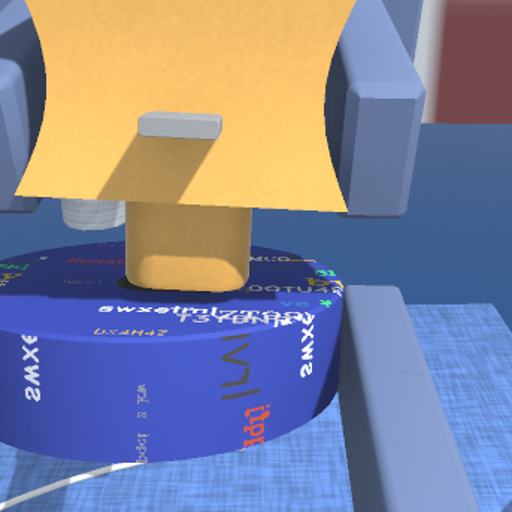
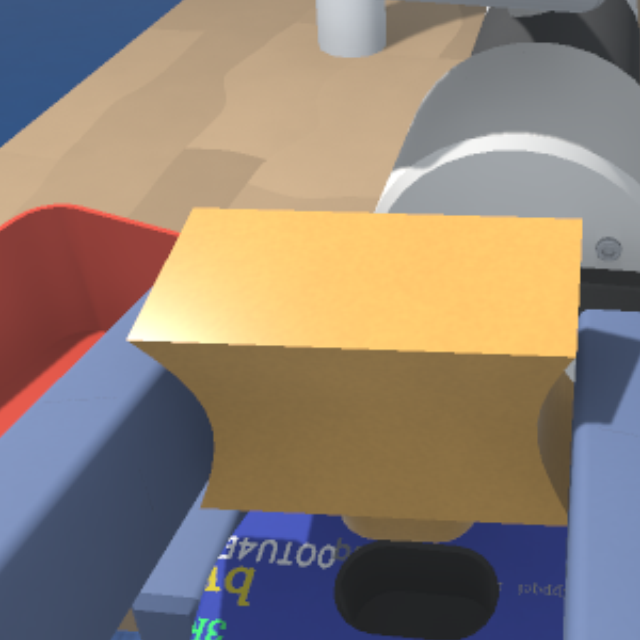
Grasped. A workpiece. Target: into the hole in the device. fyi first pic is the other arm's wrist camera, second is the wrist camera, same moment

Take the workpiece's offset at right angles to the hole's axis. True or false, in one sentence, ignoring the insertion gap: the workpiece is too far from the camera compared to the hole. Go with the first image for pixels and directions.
False, it is not too far from the camera.
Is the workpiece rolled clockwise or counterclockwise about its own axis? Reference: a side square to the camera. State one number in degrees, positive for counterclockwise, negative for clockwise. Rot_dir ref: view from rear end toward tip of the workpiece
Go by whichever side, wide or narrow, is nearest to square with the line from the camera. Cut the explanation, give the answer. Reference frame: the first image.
-5
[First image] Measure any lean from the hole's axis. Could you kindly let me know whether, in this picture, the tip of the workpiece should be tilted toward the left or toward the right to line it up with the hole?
The tip should be tilted toward the right.
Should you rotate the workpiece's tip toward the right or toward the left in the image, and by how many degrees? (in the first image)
Toward the right, 2°
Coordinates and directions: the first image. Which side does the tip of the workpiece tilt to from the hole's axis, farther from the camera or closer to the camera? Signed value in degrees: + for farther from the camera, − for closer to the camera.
3
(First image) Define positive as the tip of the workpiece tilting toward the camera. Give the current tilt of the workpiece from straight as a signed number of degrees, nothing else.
-3
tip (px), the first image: (187, 280)
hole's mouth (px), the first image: (180, 281)
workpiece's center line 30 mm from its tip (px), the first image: (192, 69)
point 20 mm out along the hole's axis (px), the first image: (179, 157)
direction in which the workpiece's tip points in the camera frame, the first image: [-0.05, 0.96, 0.27]
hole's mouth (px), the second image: (416, 588)
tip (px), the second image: (410, 508)
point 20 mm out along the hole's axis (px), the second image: (403, 506)
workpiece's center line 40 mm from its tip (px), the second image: (370, 289)
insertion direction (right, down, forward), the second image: [-0.01, 0.71, 0.71]
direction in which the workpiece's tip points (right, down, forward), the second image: [0.02, 0.75, 0.66]
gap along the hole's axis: 3 mm
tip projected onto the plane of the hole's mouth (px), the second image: (412, 519)
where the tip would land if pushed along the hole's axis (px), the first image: (187, 298)
